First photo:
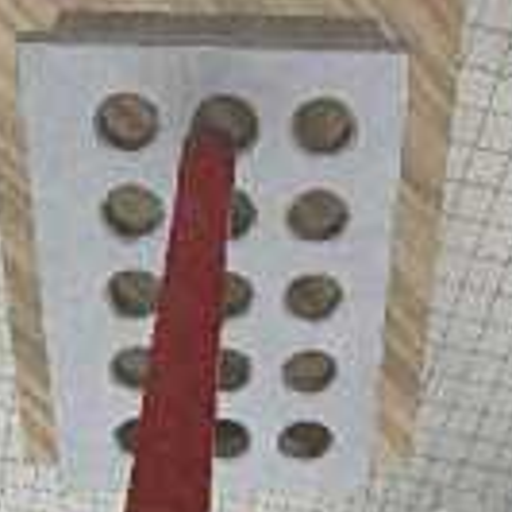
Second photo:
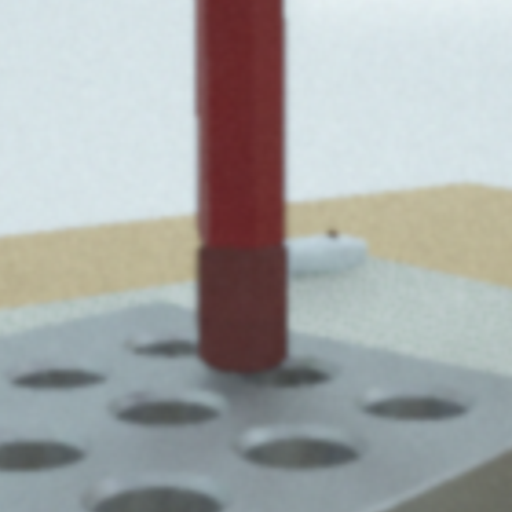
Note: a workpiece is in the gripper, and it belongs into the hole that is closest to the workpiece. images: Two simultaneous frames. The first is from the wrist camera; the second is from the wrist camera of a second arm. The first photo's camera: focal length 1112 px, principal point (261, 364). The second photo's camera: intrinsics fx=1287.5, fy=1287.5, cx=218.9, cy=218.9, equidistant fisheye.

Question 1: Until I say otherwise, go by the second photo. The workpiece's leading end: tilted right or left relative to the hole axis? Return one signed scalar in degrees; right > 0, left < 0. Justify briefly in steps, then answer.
Leading end at (243, 364)
30 mm back along its center line: (240, 94)
If it were straight, that would be at (240, 94)
The difference has a component of 0.0 px right
At about 9.27 px/mm, that's 0.0 / 9.27 = 0.0 mm
Its rear end leans asin(0.0 / 30) = 0° that way
Final answer: 0
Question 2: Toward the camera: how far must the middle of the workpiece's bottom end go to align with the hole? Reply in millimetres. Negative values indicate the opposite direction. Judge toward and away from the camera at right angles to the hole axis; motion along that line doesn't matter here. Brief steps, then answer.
The second photo: leading end at (243, 364), hole at (285, 370)
The first photo: leading end at (209, 149), hole at (225, 128)
Let g be the gap along the axis, d the offset away from the second photo's camera, and s the offset to the right in the second photo
s ≈ -4.8 mm
In the second photo it looks 0.7 mm out along the axis: 0.96 g + 0.27 d = 0.7
In the first photo it looks 4.1 mm out along the axis: 0.36 g - 0.63 d - 0.68 s = 4.1
Solving: g = 0.9 mm, d = -0.8 mm
Final answer: -0.8
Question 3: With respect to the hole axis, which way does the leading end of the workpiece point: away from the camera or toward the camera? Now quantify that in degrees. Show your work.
If it were straight, the workpiece would be seen about 74° from end-on
It's seen about 74° from end-on
Its rear end leans 74 - 74 = 0°
Final answer: 0°
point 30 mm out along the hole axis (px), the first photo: (219, 197)
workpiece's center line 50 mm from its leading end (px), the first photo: (194, 280)
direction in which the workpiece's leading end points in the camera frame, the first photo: [0.00, -0.55, 0.84]
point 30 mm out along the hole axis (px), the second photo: (284, 103)
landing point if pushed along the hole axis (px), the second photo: (243, 372)
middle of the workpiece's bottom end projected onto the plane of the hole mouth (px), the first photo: (209, 147)
